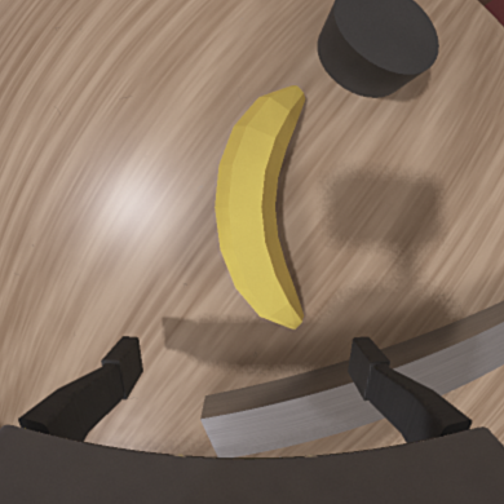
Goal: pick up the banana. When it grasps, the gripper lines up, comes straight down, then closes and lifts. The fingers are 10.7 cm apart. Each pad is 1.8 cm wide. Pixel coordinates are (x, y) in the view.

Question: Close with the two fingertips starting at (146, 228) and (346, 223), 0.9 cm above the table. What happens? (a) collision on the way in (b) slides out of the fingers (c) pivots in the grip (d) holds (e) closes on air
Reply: d
